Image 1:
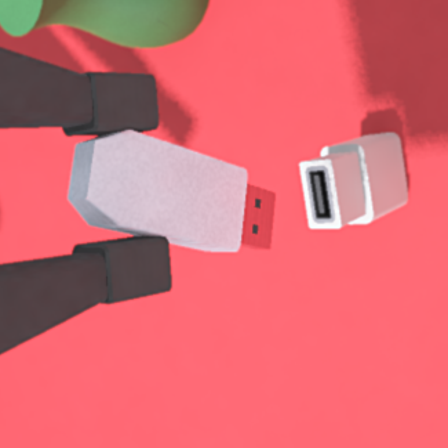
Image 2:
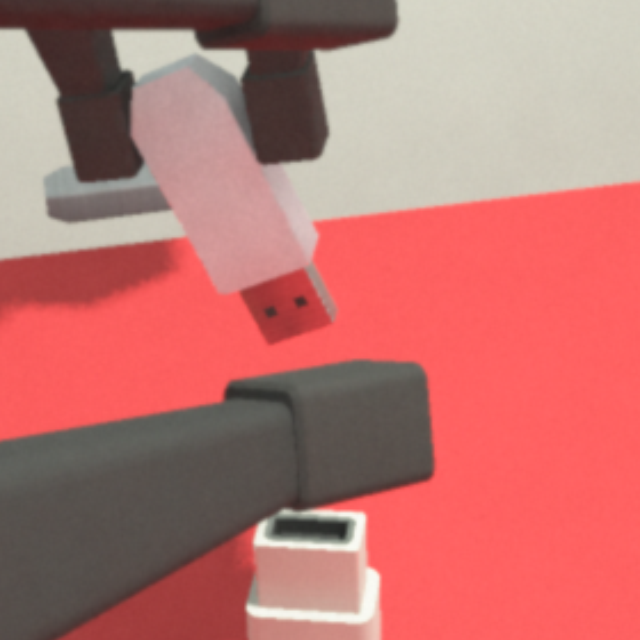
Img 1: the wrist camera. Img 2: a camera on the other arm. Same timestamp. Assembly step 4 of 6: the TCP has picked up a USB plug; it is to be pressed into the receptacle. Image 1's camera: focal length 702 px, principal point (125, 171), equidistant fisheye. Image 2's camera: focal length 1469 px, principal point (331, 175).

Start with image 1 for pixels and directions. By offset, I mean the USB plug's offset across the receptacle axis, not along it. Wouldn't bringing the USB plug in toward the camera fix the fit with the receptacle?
No
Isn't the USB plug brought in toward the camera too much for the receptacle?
Yes
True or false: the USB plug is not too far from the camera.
True
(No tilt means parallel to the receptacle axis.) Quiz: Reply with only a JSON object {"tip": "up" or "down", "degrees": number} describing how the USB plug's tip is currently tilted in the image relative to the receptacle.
{"tip": "down", "degrees": 23}
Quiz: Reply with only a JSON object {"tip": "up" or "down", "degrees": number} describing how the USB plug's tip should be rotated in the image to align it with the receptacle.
{"tip": "up", "degrees": 23}
